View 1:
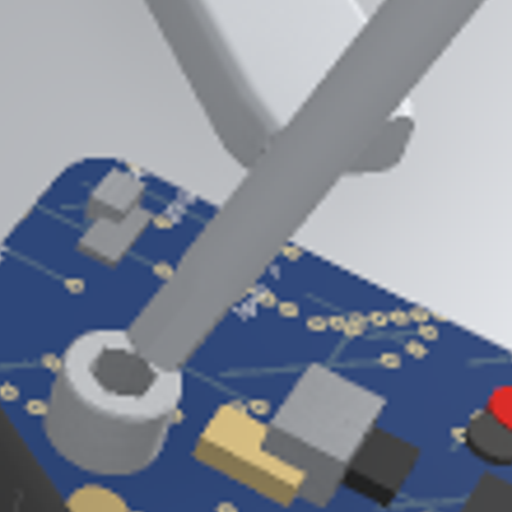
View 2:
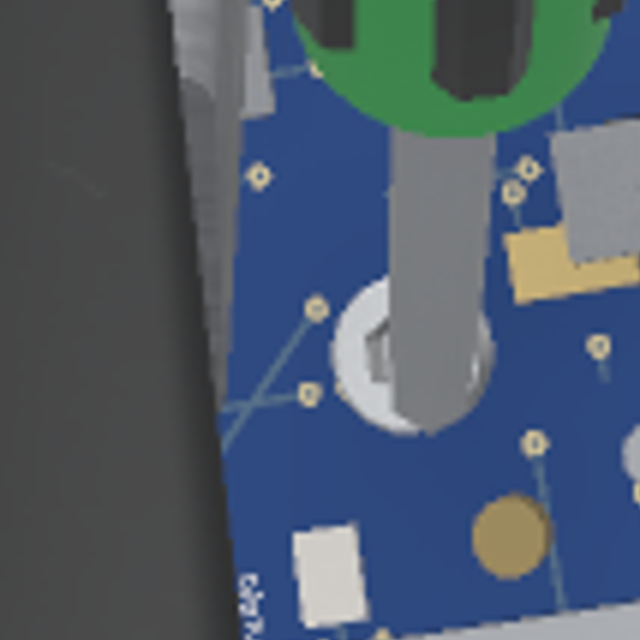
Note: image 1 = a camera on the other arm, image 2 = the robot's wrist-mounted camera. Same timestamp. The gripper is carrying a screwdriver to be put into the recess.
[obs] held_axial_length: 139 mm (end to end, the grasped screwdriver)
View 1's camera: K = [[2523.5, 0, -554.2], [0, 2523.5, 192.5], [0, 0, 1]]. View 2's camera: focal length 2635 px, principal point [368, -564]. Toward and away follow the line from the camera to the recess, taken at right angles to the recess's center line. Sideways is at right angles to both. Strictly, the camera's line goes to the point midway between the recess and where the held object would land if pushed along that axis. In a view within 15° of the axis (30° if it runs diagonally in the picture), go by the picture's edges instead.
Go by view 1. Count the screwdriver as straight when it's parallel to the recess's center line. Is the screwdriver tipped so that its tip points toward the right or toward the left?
Its tip points toward the left.
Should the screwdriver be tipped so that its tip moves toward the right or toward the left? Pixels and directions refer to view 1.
Its tip should move toward the right.
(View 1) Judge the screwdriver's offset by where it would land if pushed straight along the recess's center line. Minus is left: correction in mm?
-2 mm
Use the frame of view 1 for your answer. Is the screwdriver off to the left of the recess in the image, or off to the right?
It's off to the right.
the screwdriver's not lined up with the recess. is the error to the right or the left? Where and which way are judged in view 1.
to the right
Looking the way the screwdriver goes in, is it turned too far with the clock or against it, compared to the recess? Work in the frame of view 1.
With it
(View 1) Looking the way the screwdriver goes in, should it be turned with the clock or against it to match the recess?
Against it
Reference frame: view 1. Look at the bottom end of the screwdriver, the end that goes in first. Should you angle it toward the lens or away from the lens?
away
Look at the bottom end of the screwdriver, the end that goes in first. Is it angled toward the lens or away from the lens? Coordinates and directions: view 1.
toward
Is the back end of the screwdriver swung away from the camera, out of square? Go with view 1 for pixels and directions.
Yes
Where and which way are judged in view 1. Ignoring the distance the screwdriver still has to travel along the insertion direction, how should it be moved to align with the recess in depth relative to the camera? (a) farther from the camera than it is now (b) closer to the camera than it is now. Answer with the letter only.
a
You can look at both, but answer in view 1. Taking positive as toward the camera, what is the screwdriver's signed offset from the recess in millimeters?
+4 mm
